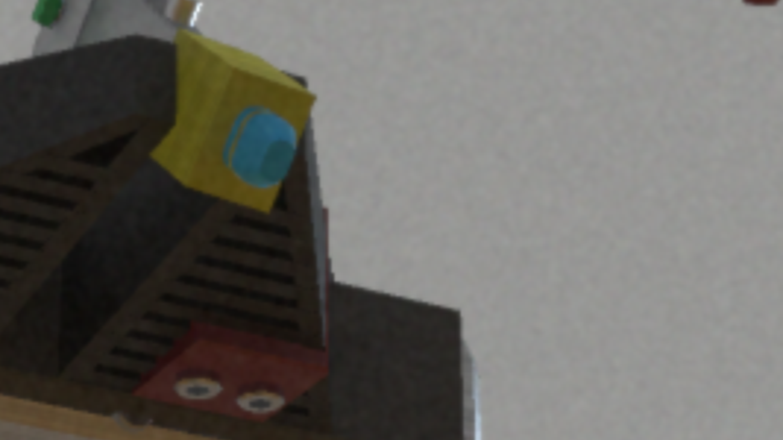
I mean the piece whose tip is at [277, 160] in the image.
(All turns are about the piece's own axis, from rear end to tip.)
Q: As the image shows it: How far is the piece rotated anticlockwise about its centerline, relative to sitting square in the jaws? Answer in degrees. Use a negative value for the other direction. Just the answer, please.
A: -4.5
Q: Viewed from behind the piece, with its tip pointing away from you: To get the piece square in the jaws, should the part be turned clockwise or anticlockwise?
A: Clockwise
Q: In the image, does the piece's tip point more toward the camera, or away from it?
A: Toward
